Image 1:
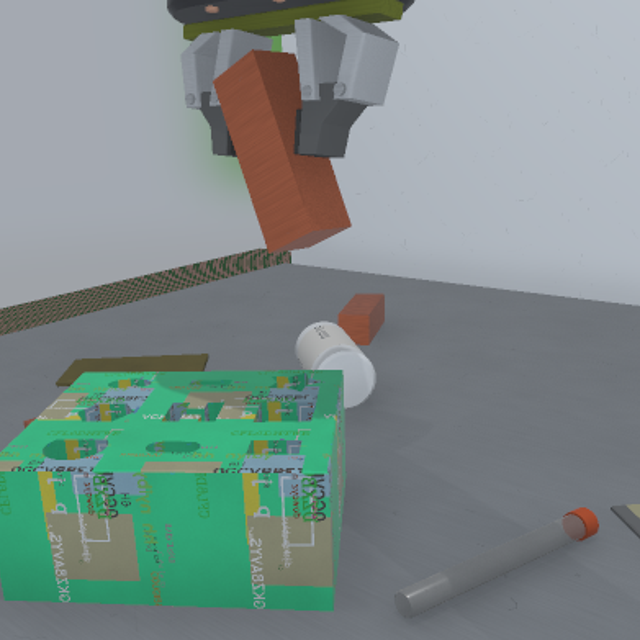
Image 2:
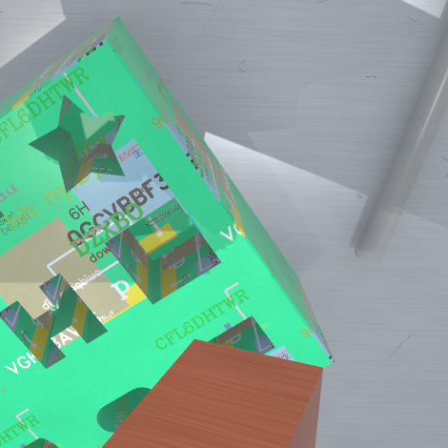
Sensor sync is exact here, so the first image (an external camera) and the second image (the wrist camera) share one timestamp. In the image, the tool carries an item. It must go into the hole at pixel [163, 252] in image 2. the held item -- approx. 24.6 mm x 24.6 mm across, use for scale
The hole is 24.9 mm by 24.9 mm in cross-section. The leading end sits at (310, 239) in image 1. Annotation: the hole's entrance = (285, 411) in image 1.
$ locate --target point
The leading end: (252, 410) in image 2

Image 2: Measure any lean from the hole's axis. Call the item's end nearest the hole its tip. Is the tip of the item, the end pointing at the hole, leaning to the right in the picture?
Yes
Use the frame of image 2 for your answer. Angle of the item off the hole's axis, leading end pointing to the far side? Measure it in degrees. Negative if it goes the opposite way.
7
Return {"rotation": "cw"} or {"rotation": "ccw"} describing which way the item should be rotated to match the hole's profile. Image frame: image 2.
{"rotation": "ccw"}
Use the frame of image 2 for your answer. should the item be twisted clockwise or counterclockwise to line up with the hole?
counterclockwise
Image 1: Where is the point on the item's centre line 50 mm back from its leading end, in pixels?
(271, 121)
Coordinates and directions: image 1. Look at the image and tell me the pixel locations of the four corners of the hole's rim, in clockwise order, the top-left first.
(260, 401), (315, 401), (311, 421), (253, 421)
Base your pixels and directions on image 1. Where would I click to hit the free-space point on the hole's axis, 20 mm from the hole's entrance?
(283, 368)
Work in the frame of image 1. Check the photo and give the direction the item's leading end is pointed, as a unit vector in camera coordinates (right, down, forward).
[0.31, 0.95, -0.02]
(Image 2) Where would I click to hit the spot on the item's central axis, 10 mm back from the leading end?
(236, 439)
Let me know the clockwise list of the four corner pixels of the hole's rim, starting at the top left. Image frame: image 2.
(104, 243), (174, 197), (221, 262), (152, 304)
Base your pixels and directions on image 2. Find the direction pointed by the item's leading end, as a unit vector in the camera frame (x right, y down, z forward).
[0.41, -0.27, 0.87]
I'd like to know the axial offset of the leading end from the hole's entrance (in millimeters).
76.2 mm
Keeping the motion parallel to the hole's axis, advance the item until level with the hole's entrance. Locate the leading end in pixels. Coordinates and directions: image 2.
(218, 246)
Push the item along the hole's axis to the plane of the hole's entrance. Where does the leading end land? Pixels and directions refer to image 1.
(316, 417)
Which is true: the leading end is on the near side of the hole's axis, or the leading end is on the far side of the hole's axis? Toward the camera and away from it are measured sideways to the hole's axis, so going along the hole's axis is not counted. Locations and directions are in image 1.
Near side
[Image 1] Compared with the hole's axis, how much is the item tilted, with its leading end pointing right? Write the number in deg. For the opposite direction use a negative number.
16
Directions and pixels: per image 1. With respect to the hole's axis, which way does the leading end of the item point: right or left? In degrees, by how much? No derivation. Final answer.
Right, 16°
